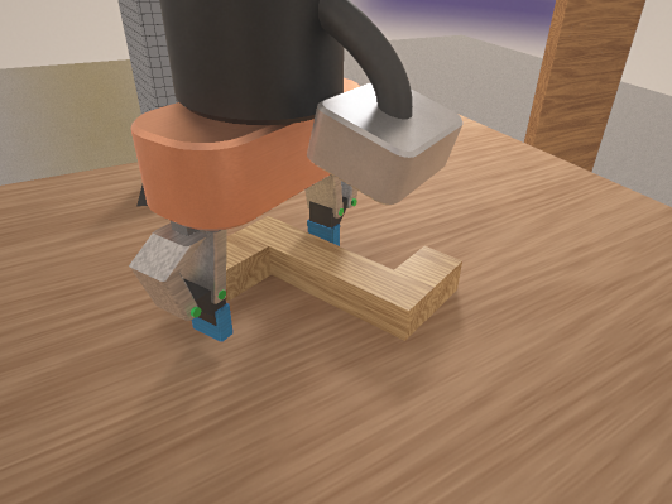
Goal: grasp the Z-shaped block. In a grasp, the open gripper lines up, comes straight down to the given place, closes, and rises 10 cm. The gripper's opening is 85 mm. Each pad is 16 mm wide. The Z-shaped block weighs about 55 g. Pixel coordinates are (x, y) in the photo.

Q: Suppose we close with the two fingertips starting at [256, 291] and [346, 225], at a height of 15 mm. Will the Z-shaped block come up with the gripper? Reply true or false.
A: true
